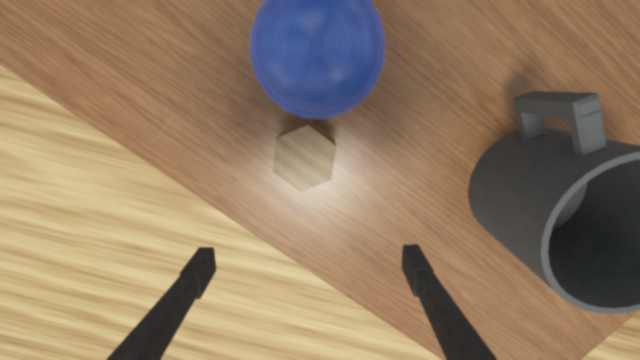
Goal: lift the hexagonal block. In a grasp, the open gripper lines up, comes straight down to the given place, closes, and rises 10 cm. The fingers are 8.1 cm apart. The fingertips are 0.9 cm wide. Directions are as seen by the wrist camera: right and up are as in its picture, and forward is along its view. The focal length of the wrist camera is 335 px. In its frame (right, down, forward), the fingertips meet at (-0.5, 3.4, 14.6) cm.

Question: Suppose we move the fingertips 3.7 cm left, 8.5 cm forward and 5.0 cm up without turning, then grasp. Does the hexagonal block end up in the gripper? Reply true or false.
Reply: false

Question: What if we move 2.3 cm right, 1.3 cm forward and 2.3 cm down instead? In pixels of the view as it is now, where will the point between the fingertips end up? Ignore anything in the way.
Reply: (358, 300)

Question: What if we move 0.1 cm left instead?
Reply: (305, 258)

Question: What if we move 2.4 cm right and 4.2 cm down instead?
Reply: (363, 355)

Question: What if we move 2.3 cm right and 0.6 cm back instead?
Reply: (362, 261)

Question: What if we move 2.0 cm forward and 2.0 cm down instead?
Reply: (309, 289)

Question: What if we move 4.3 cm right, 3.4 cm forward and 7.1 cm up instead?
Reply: (390, 110)

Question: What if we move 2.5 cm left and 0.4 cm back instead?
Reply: (250, 260)
